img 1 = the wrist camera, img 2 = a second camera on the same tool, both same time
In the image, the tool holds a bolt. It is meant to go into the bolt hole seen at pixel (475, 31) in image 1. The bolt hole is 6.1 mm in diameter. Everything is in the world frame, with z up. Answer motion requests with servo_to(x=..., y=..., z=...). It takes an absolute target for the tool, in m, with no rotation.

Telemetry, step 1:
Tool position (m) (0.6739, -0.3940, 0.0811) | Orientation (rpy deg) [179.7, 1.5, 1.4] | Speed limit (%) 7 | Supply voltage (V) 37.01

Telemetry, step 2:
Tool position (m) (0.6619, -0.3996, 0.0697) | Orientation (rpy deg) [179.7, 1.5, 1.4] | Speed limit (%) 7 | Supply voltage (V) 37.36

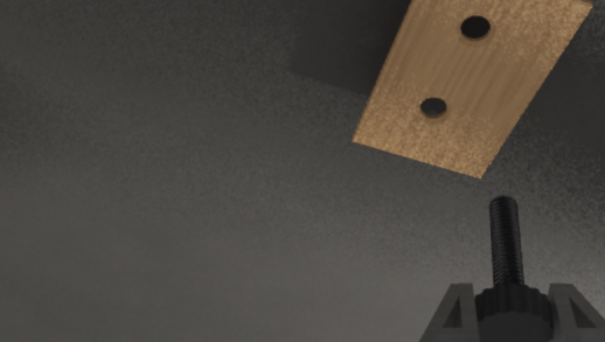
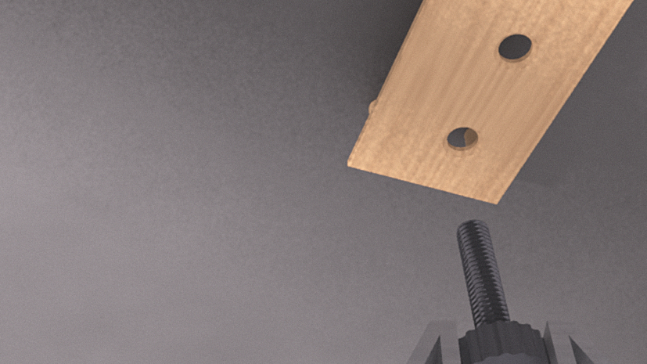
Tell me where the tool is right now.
(0.6619, -0.3996, 0.0697)
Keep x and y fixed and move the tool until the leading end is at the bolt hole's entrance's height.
servo_to(x=0.6619, y=-0.3996, z=0.0344)
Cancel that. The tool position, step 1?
(0.6739, -0.3940, 0.0811)
